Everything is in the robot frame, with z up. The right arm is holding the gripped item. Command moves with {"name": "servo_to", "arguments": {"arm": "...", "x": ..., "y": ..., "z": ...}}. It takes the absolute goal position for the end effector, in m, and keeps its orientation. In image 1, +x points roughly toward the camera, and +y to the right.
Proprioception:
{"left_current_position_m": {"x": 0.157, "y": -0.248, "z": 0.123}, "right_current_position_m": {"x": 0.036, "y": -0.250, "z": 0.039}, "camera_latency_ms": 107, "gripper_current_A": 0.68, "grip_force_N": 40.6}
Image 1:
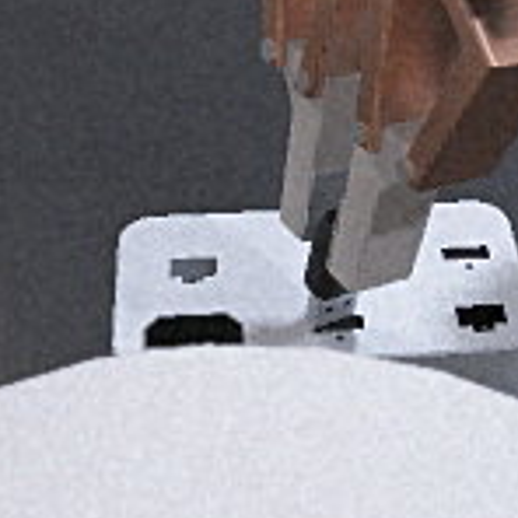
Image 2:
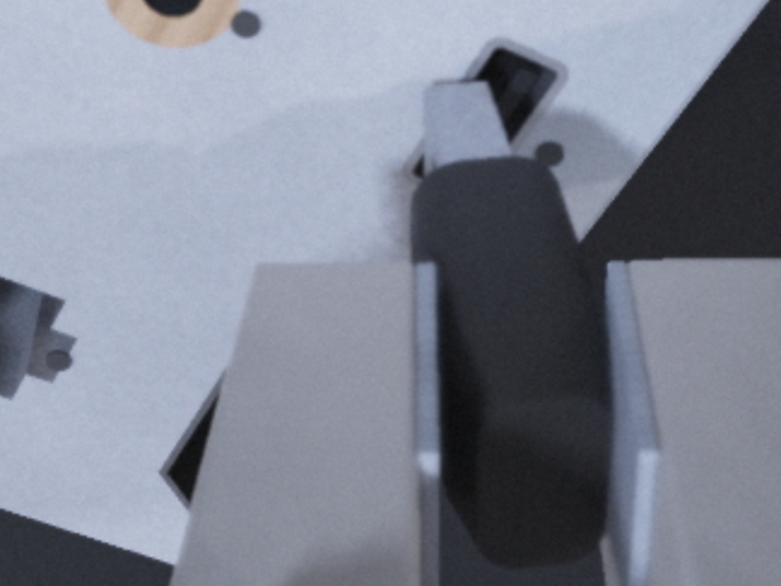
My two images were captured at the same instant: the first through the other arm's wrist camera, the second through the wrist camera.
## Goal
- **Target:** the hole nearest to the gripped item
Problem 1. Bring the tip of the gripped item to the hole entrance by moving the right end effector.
{"name": "servo_to", "arguments": {"arm": "right", "x": 0.037, "y": -0.248, "z": 0.037}}
